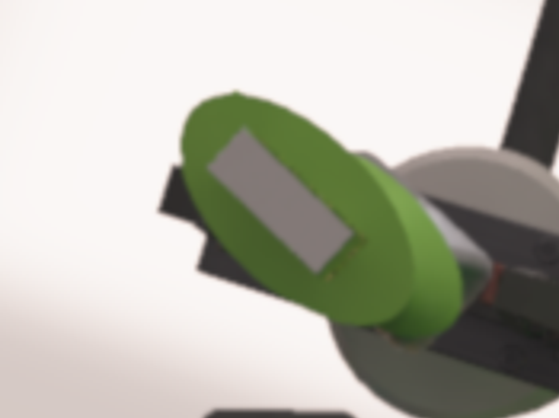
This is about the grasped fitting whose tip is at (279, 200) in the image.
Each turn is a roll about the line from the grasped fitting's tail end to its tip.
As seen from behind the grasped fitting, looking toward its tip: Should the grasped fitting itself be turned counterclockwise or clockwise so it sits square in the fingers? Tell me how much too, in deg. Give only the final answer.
25.2 deg clockwise
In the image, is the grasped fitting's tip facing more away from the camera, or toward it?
toward
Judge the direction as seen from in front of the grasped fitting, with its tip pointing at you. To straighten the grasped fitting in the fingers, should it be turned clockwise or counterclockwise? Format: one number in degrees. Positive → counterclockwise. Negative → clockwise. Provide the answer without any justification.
+25.2
